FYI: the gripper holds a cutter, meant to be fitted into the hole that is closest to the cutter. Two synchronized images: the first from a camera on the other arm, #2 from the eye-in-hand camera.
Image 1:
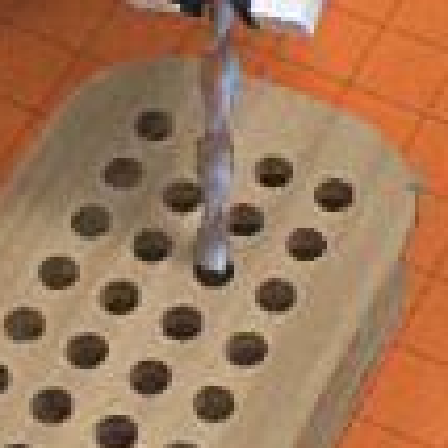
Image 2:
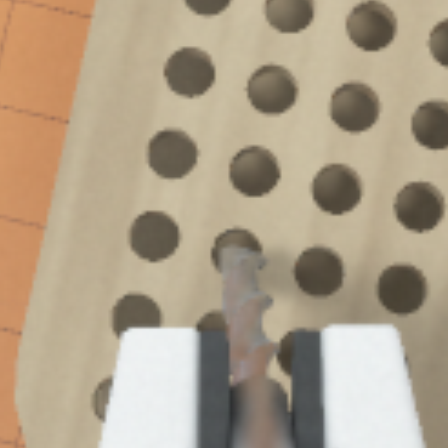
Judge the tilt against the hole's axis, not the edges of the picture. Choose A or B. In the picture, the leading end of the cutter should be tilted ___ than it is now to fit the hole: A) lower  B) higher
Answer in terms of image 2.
A

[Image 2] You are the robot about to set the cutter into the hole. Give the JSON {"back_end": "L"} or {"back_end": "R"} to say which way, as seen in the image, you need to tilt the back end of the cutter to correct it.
{"back_end": "L"}

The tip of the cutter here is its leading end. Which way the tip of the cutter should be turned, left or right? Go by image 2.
It should be turned to the right.

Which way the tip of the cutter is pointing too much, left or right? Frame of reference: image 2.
It points too much to the left.

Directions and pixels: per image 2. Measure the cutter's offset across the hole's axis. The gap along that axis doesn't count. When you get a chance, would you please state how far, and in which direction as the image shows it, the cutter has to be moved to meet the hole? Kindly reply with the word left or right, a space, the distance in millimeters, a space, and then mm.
left 0.7 mm

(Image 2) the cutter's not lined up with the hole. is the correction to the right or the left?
to the left

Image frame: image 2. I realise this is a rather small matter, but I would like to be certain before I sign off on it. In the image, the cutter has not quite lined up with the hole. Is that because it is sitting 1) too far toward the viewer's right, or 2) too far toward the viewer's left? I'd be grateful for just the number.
1
